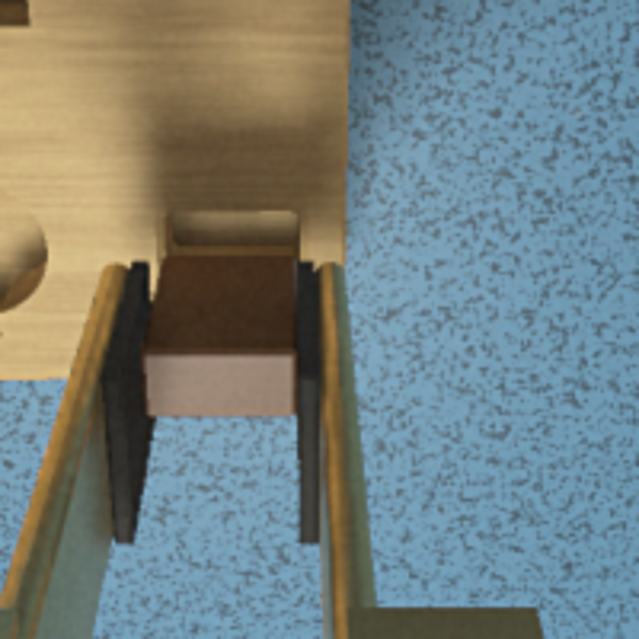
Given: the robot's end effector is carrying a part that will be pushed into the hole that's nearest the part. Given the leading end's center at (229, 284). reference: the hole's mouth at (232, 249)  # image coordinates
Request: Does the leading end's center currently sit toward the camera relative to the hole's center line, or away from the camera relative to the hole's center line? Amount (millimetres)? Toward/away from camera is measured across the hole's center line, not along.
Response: 0.2 mm toward
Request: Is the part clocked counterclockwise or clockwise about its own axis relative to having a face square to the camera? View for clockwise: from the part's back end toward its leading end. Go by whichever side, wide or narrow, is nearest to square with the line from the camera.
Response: counterclockwise
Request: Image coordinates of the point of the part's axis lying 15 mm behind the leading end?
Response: (223, 349)
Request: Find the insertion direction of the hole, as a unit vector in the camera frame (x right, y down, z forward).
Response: [0.01, -0.37, 0.93]
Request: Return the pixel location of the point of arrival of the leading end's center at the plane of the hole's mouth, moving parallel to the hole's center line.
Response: (233, 247)
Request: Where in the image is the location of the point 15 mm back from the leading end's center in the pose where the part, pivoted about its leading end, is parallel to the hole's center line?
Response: (223, 349)
